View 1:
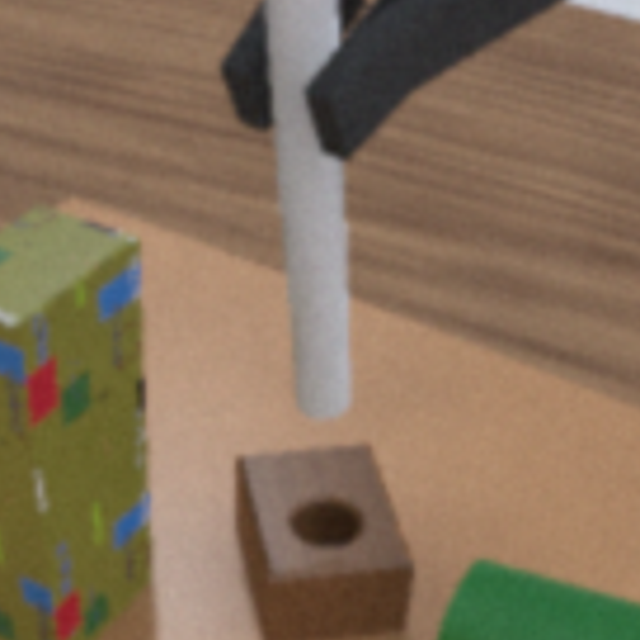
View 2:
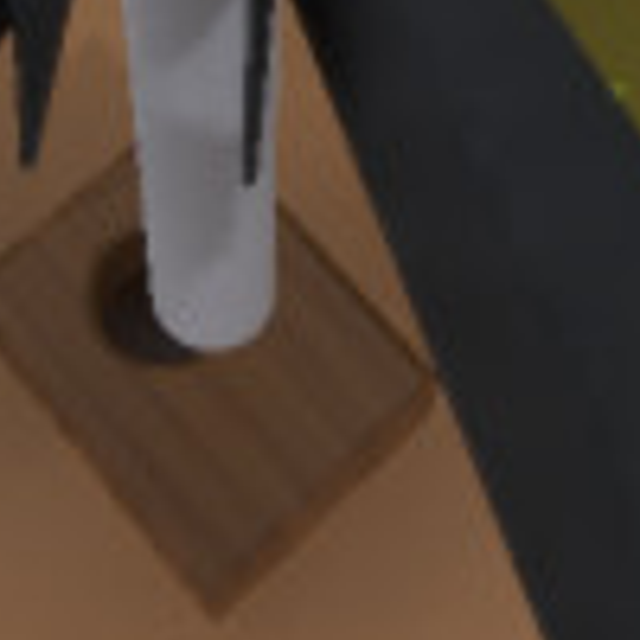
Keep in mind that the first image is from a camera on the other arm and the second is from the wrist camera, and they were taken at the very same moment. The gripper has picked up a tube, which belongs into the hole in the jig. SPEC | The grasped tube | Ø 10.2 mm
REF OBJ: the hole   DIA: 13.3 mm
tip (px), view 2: [213, 289]
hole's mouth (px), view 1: [326, 521]

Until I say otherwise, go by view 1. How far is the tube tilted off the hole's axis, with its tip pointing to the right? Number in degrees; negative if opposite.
5

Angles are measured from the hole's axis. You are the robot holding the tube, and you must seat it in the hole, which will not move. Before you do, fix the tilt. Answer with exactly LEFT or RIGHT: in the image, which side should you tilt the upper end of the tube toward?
RIGHT

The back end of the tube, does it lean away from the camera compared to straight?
No
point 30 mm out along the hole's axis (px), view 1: [335, 396]
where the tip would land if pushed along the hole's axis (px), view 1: [316, 495]
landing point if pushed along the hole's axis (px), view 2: [219, 351]

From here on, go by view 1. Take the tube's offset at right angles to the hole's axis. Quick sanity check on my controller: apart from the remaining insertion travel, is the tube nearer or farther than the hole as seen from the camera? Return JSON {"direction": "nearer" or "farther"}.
{"direction": "farther"}

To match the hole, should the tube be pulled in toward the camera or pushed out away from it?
Pulled in
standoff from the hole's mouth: 0.0237 m
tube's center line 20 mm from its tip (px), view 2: [208, 175]
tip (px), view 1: [323, 399]
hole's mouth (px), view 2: [163, 290]
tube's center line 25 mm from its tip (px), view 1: [317, 298]
